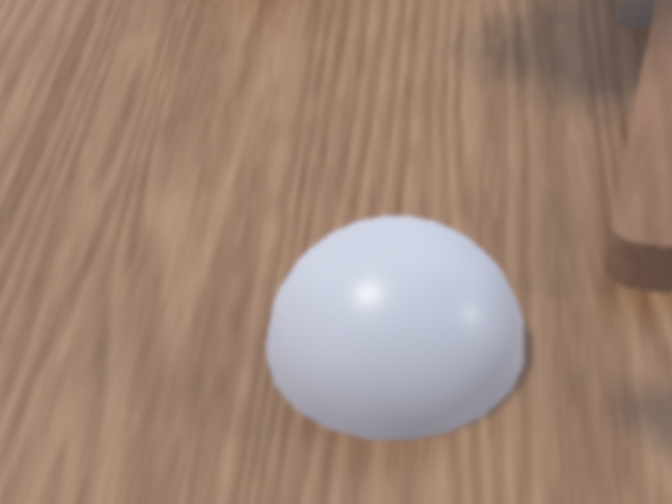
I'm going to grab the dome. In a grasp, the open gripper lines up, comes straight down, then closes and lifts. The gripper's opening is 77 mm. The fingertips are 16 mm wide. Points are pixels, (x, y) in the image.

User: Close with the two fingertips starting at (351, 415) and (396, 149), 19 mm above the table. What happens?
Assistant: It slips out of the fingers as they lift.
